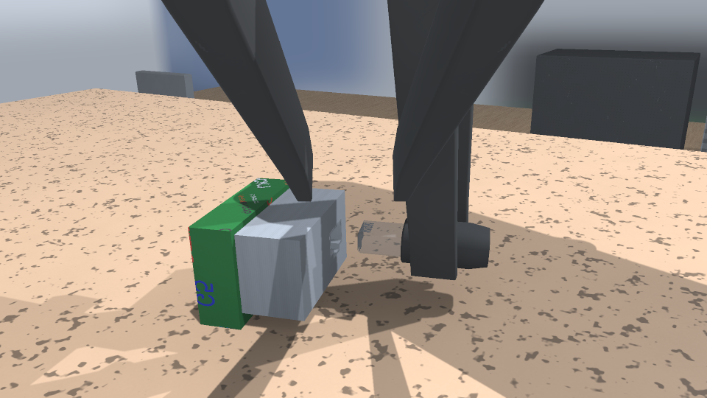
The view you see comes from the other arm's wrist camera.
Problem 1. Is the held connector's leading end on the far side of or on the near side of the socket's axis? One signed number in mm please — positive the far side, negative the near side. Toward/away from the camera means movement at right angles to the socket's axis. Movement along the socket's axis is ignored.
-0.6
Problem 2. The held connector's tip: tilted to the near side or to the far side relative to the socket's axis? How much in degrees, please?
Near side, 4 deg
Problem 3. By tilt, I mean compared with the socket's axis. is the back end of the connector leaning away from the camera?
yes
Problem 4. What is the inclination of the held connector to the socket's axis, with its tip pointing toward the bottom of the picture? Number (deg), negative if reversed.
0
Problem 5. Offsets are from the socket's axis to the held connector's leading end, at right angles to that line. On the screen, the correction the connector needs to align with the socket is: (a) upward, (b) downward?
(b) downward
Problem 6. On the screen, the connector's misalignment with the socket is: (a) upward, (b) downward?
(a) upward
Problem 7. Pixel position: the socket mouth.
[335, 237]
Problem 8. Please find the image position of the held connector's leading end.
[360, 235]
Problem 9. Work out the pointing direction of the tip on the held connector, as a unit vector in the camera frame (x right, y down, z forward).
[-0.98, -0.08, 0.19]
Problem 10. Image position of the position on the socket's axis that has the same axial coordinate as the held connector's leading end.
[360, 239]
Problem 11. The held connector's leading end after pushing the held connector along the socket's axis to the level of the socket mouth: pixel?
[335, 233]
